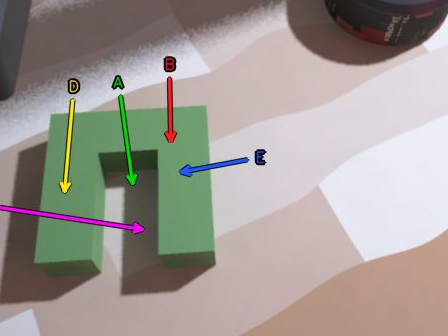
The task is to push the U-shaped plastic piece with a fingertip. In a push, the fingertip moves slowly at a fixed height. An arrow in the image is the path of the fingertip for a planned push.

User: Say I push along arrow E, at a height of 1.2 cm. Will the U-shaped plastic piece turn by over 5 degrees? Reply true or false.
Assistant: false
